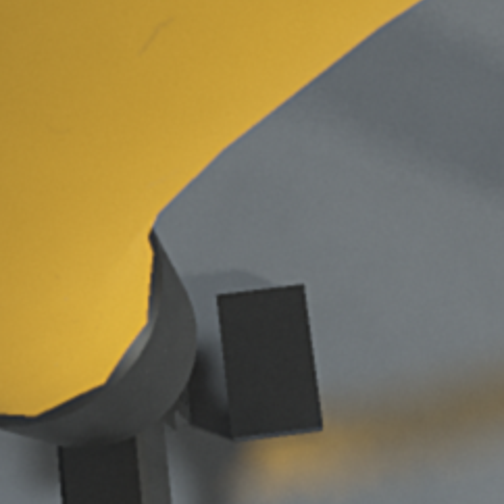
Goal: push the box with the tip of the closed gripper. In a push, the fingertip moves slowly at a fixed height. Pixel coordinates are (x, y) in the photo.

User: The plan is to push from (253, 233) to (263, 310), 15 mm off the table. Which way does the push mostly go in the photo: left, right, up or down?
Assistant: down

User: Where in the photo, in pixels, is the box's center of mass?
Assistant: (269, 364)

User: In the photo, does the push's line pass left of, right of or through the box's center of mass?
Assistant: Through it

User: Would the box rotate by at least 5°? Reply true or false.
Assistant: false
